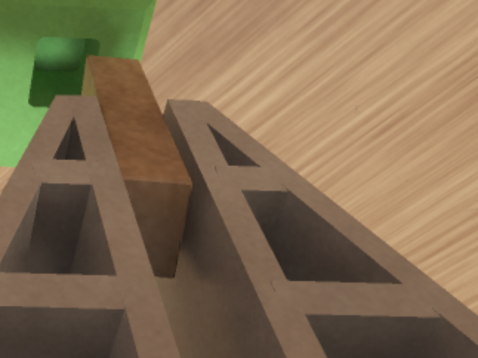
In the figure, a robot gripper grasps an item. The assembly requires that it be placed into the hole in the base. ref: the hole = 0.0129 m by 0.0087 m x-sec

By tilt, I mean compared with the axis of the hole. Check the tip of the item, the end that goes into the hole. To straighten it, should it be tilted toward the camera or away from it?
Toward the camera
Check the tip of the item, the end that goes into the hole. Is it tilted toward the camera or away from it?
Away from it
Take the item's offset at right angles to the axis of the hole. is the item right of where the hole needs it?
yes
